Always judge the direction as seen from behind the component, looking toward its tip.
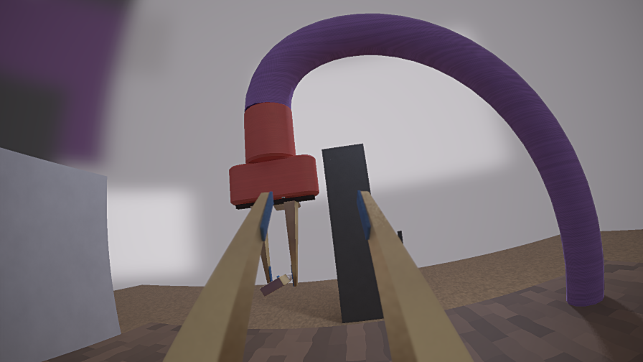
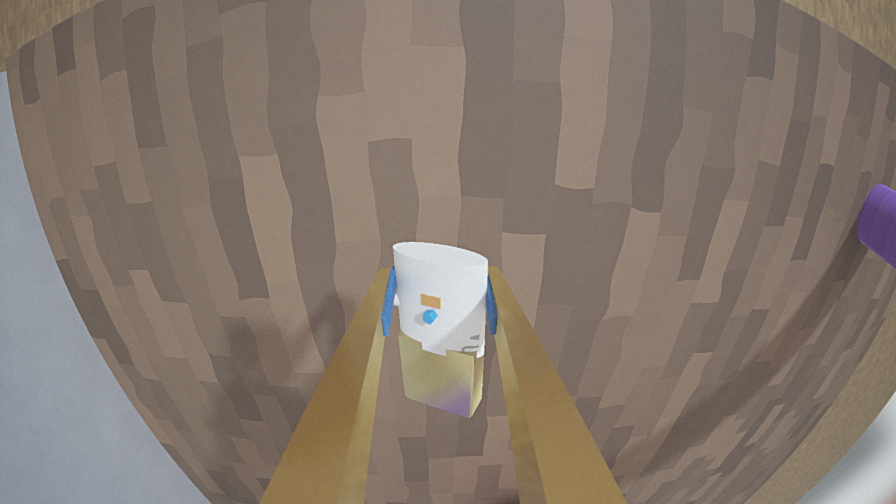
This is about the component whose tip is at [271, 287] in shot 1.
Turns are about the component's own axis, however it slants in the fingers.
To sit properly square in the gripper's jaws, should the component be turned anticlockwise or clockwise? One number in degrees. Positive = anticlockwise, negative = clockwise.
26
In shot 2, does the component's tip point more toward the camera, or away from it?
Away
